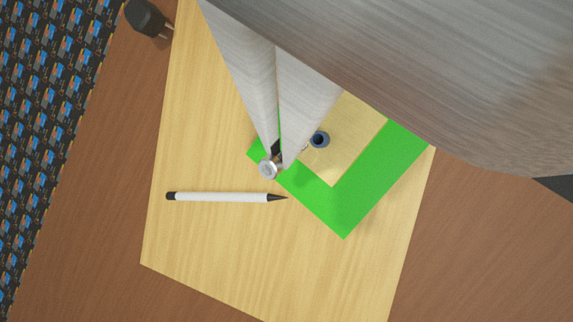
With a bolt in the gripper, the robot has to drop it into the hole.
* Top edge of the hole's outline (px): (318, 133)
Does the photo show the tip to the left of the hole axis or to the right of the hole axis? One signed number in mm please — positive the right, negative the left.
-2.3
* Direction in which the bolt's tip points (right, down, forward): [0.53, -0.41, 0.74]
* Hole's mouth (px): (318, 139)
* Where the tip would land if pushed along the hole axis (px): (315, 143)
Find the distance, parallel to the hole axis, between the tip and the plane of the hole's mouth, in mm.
Can't tell exactly from nearly end-on: about 20 to 41 mm. A side view would settle it.
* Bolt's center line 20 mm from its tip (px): (286, 155)
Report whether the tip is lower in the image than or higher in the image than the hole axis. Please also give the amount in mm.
2.8 mm lower
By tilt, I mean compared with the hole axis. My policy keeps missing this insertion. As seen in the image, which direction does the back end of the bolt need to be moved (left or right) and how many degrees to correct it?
Right, 14 degrees
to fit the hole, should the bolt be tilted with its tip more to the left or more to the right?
left
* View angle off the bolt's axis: 37°
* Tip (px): (303, 143)
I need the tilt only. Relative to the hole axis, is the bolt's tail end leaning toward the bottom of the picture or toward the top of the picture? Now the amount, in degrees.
21° down
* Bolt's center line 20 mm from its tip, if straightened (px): (293, 142)
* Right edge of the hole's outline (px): (323, 139)
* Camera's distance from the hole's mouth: 20.3 cm
